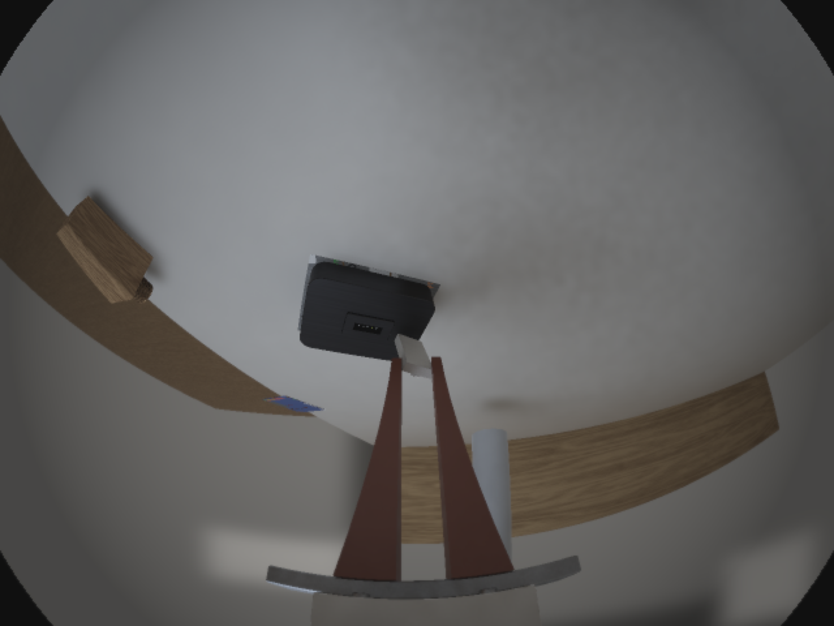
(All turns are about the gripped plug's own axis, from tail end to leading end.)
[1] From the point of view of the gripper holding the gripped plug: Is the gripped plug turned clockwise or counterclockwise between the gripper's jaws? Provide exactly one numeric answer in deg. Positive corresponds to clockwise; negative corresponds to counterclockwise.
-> 29
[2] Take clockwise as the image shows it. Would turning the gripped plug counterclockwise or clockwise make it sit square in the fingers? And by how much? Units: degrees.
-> counterclockwise, 29 degrees
